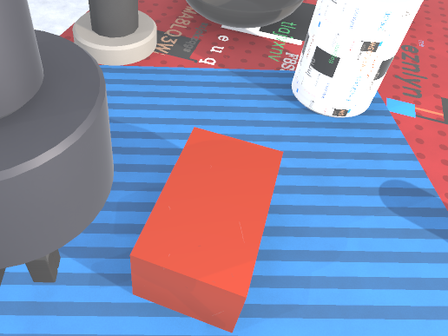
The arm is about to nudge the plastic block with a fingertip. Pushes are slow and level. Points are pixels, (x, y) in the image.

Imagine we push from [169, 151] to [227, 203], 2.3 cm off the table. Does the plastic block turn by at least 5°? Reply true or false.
true
